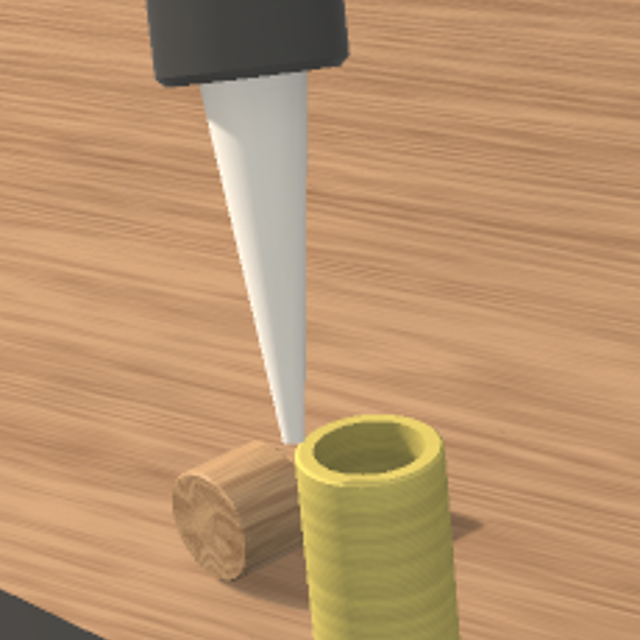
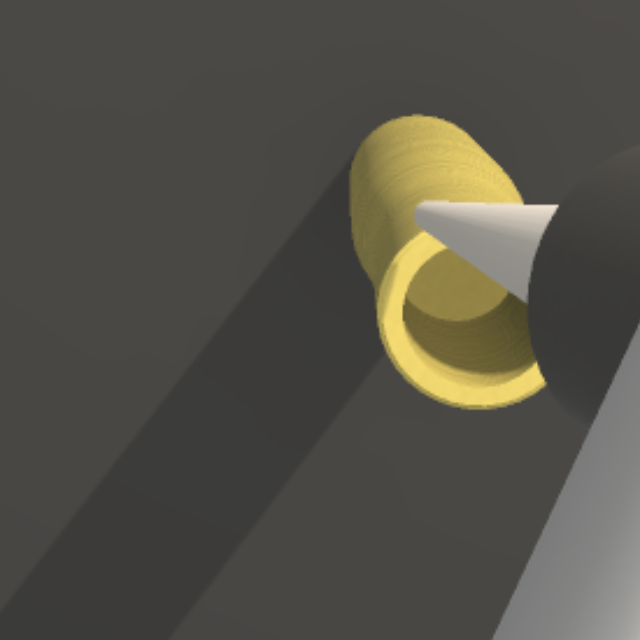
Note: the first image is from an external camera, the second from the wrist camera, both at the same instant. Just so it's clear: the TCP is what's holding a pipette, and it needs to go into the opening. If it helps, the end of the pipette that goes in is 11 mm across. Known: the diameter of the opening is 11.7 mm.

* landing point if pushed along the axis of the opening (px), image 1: (297, 477)
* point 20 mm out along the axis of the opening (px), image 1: (353, 275)
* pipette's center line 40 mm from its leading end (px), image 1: (250, 53)
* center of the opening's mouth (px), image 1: (369, 447)
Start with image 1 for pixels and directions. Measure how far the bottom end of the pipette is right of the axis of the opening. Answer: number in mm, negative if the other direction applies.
-7.6
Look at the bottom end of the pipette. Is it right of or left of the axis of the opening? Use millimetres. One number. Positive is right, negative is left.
-7.6
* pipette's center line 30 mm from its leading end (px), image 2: (610, 277)
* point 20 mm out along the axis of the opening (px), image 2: (496, 354)
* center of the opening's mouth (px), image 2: (479, 315)
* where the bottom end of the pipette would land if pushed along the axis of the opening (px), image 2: (425, 210)
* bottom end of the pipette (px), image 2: (427, 215)
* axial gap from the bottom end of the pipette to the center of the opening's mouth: 4.2 mm
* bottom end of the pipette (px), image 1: (294, 442)
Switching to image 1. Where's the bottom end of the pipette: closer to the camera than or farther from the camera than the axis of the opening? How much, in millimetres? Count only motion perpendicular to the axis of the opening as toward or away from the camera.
closer, 5.1 mm
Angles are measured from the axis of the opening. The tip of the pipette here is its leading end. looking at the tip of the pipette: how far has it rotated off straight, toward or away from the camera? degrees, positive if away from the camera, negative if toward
-20°
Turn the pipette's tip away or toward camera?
away
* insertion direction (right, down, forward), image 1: [0.16, 0.88, 0.44]
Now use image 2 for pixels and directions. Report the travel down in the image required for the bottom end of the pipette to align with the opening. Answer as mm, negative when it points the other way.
8.4
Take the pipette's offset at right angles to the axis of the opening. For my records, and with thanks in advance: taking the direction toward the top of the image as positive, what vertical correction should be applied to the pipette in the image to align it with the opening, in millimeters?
-8.4 mm
